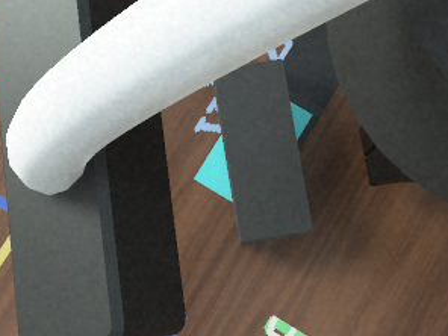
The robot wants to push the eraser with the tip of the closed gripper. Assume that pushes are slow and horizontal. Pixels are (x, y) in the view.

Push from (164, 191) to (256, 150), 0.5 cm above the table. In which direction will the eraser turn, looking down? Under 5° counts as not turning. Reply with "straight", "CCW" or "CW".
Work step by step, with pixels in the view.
In the view, it goes mostly right.
The center of mass is at (260, 152).
The push's line passes through the center of mass.
Pushing right, through the center of mass, slides it with almost no turn.
Answer: straight
